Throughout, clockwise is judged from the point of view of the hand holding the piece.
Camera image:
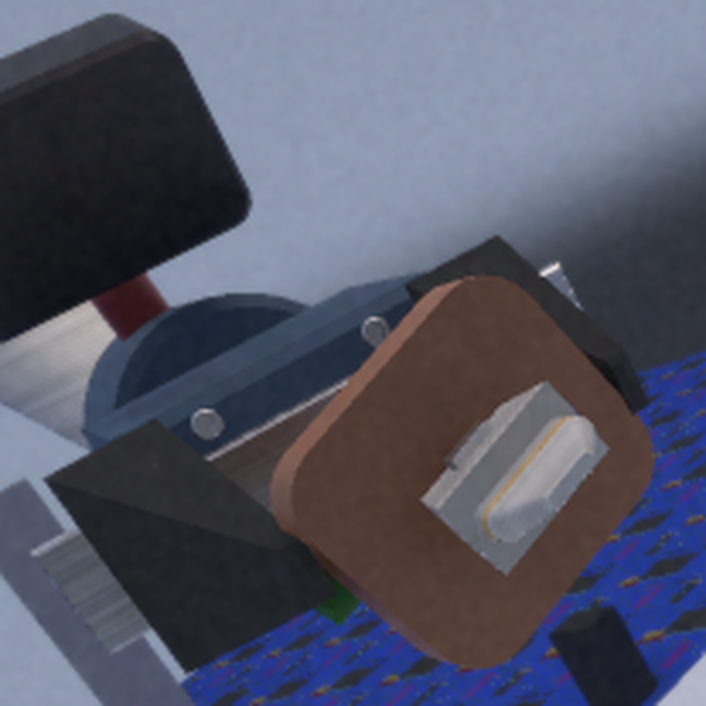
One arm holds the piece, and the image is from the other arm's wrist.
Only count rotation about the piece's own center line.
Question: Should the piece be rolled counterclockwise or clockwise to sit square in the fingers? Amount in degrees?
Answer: counterclockwise, 17 degrees
